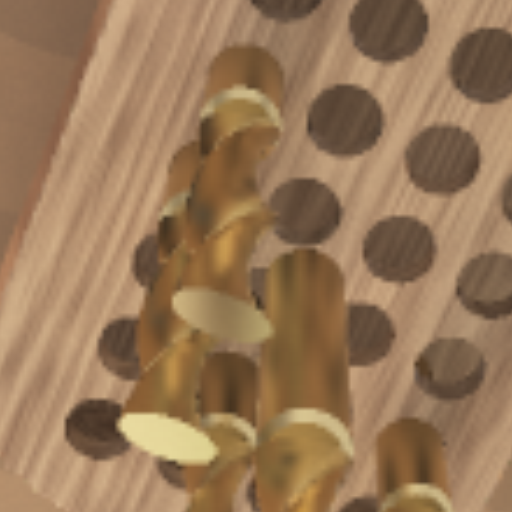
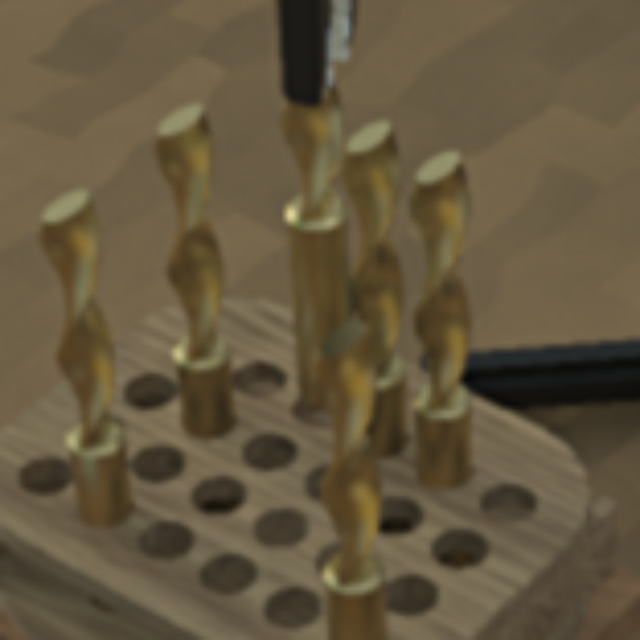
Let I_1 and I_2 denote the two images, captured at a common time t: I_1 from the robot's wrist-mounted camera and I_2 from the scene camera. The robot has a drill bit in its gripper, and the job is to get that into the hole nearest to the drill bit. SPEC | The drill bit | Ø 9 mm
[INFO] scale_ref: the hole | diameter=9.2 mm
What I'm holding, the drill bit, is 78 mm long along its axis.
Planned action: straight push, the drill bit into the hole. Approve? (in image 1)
Yes. It's lined up and straight, so push it straight in.

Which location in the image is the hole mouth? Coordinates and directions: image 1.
x=303, y=212

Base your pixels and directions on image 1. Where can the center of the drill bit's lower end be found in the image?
x=304, y=282

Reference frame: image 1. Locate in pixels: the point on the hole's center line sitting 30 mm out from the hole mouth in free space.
x=303, y=330

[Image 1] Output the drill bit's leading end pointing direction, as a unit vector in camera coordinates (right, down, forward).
[0.00, -0.41, 0.91]

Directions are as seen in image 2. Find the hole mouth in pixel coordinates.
x=331, y=483

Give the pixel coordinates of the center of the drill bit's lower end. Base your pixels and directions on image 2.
x=327, y=391

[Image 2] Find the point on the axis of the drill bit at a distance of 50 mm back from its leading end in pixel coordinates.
x=311, y=121

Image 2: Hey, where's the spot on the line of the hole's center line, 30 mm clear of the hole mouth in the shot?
x=323, y=335

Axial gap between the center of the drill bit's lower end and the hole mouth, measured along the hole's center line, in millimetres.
19.0 mm

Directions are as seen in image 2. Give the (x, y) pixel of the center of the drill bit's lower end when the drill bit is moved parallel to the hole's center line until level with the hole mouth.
x=332, y=483

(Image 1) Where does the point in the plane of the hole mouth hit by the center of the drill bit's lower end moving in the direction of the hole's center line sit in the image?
x=303, y=212
